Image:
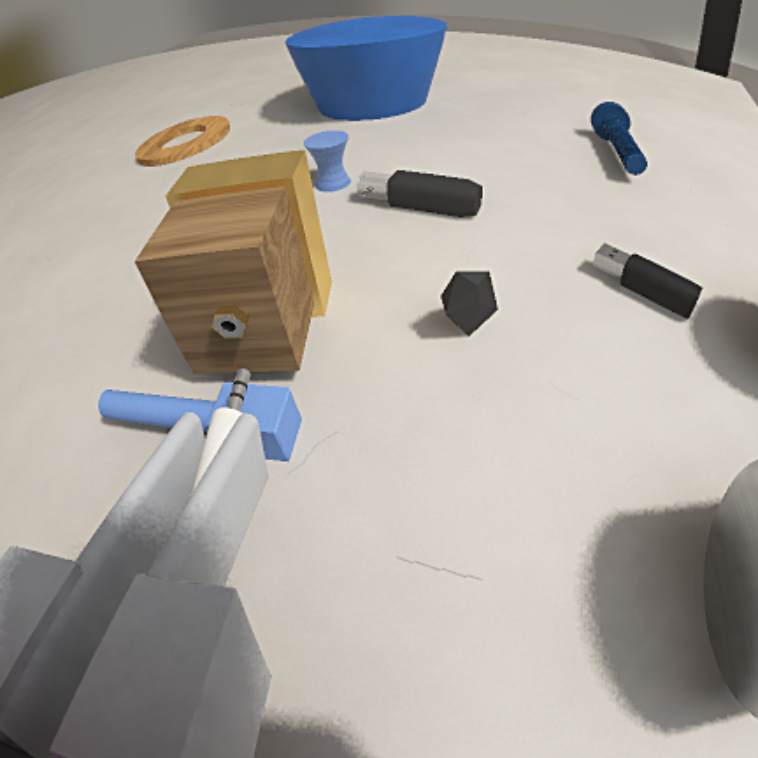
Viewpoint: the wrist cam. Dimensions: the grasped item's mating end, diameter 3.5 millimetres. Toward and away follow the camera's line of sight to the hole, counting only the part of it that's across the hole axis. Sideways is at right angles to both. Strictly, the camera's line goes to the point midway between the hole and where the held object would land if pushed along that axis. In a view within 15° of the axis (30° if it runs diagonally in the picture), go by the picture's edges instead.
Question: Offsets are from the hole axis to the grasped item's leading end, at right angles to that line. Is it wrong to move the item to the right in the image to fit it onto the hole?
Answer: Yes

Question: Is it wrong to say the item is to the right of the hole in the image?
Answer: No
